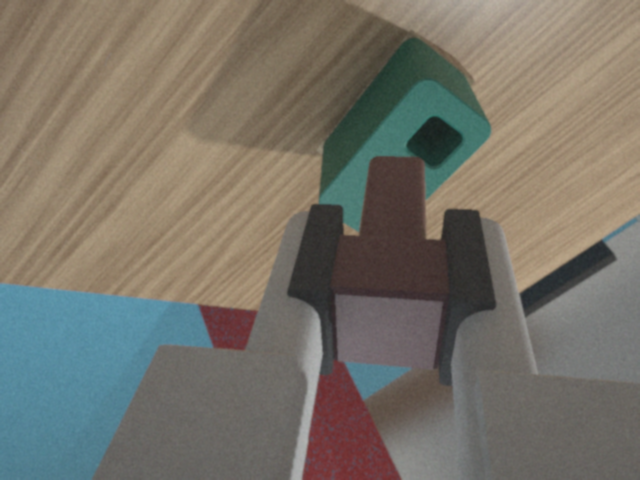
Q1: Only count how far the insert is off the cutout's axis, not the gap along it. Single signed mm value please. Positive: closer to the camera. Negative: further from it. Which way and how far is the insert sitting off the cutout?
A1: 10.5
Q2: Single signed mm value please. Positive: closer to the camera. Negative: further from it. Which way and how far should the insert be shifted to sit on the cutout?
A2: -10.5
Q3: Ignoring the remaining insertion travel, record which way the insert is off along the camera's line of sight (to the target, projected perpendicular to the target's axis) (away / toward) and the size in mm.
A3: Toward, 10.5 mm
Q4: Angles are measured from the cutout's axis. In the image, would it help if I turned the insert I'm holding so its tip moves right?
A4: No
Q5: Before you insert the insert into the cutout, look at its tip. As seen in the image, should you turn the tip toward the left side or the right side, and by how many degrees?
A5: The left side, 6 degrees
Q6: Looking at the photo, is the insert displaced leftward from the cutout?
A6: Yes
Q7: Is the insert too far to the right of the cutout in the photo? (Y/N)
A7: N
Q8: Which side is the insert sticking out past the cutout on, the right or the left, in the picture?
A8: left
